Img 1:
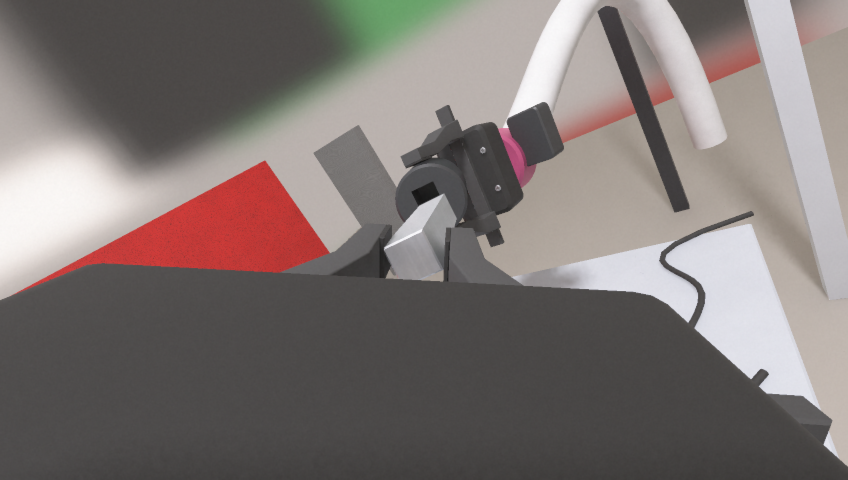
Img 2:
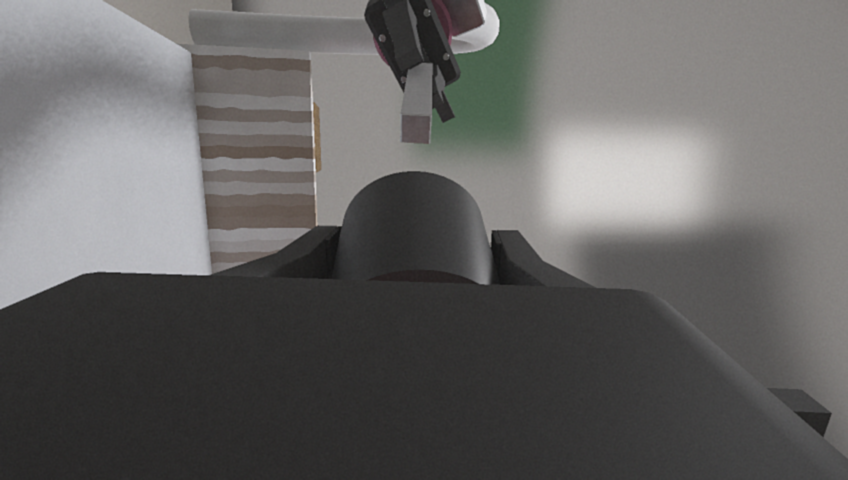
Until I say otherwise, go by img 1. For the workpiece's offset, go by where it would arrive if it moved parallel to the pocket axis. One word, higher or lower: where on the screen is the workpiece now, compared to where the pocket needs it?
higher

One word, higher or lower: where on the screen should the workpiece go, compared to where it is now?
lower

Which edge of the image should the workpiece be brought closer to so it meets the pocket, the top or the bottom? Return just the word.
bottom

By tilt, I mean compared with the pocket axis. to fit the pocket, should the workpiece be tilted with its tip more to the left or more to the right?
left

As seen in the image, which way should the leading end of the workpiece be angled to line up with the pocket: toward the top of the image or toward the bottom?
top

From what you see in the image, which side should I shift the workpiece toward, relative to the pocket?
The left

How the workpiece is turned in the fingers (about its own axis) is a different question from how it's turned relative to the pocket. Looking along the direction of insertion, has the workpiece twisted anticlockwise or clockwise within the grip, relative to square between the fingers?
anticlockwise
